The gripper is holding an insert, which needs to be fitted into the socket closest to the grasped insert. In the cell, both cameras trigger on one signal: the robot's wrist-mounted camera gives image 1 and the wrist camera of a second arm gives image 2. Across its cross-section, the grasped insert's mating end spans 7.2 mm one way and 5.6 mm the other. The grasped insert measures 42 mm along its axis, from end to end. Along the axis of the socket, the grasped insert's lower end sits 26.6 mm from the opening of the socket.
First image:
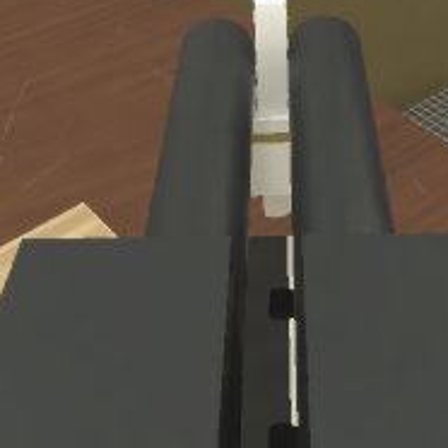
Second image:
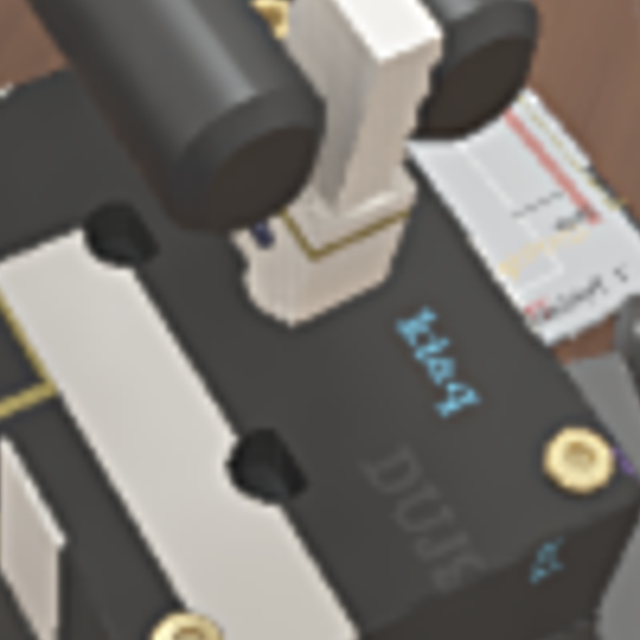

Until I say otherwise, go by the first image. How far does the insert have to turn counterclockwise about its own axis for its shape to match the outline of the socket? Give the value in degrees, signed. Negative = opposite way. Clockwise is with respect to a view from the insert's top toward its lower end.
-2.3
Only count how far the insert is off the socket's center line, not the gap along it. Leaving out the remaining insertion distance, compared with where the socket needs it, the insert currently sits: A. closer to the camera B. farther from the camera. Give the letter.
A
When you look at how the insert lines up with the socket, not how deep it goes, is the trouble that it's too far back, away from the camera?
No
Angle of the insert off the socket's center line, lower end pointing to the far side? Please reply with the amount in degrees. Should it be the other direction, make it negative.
-5.9
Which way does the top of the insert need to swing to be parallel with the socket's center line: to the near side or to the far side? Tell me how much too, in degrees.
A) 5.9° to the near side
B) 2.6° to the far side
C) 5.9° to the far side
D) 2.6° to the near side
A
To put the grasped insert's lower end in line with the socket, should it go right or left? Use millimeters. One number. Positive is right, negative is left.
0.8
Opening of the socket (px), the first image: [281, 303]
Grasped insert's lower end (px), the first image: [275, 205]
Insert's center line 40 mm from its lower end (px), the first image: [269, 4]
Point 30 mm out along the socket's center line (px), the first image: [278, 181]
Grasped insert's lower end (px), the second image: [288, 282]
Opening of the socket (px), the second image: [268, 466]
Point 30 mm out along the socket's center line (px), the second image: [300, 287]
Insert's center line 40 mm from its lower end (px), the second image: [368, 11]
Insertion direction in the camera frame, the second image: [0.03, 0.54, 0.84]
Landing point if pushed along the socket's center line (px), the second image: [262, 440]
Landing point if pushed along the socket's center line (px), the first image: [278, 314]
